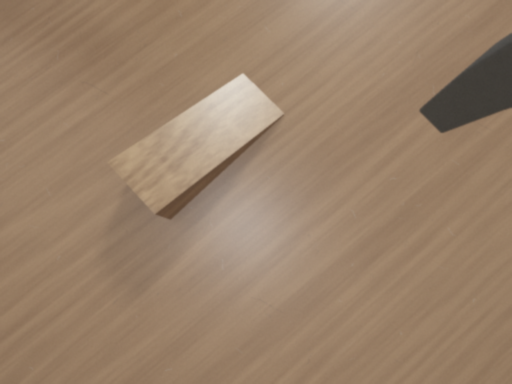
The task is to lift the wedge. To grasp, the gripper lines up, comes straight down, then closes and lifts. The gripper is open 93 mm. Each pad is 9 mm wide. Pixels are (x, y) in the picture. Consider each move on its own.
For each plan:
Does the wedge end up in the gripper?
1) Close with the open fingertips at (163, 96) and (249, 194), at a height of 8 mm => Yes
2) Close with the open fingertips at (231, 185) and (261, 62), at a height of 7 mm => No
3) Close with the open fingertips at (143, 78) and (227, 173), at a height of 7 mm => Yes
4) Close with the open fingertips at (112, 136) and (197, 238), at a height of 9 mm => Yes
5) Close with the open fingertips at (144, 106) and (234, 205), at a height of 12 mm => Yes
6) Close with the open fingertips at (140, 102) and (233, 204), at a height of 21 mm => Yes
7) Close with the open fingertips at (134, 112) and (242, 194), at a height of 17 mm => Yes
